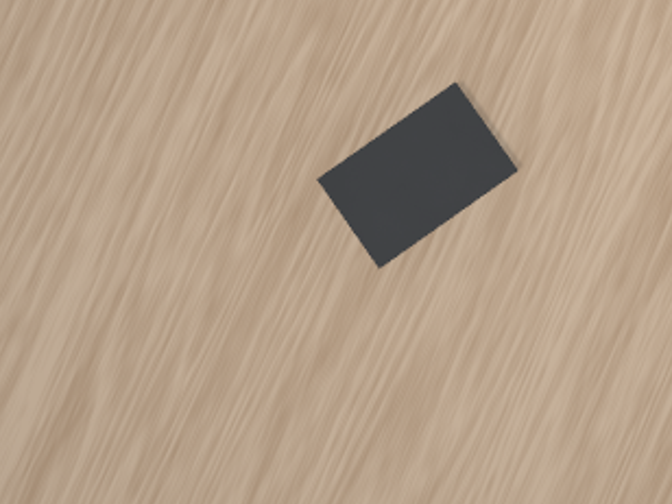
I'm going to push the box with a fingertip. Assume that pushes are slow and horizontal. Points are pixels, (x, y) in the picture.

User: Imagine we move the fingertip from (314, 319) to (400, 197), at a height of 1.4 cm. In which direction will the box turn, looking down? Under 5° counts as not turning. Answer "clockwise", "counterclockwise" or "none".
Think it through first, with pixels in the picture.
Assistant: In the picture, it goes mostly up.
The center of mass is at (417, 173).
The push's line passes through the center of mass.
Pushing up, through the center of mass, slides it with almost no turn.
Answer: none
